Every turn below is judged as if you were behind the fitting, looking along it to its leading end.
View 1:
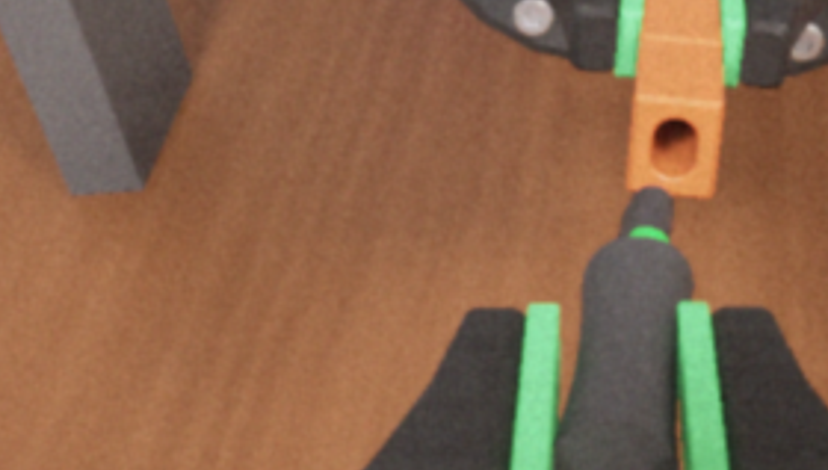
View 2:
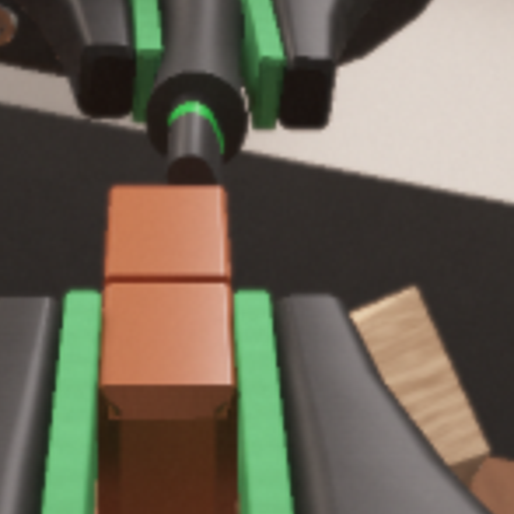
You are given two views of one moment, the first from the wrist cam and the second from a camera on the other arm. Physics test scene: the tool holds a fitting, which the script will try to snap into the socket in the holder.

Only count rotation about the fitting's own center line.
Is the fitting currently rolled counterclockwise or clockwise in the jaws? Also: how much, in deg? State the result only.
clockwise, 27°
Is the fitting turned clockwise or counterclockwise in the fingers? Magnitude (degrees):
clockwise, 27°
